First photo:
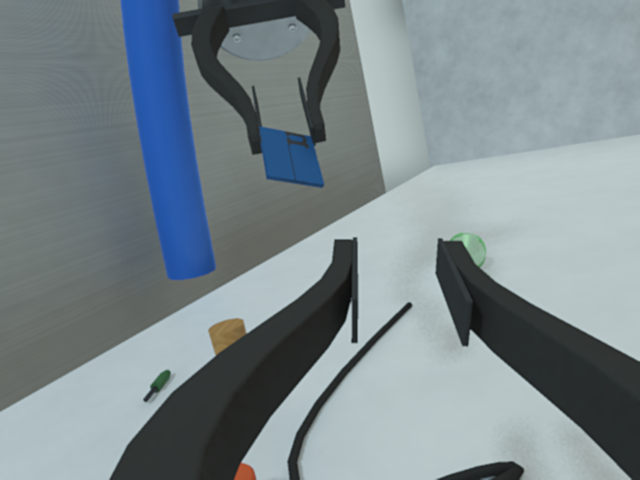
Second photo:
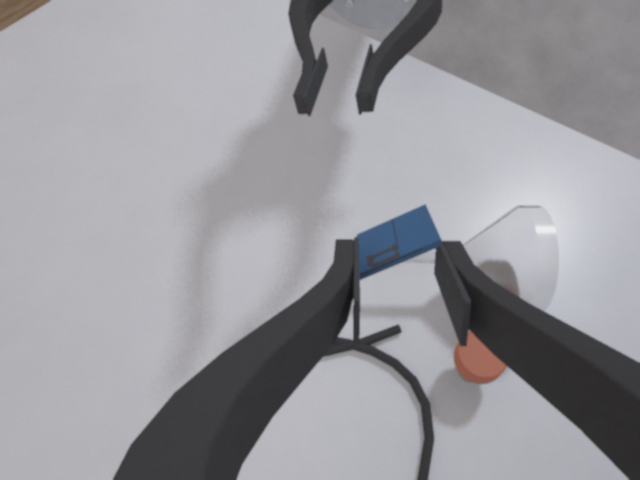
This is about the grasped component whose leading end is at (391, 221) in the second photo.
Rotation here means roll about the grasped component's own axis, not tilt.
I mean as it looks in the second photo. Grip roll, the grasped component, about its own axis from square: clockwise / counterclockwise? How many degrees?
Counterclockwise, 26 deg
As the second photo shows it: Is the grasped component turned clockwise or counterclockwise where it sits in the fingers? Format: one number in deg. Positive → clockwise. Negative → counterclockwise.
-26
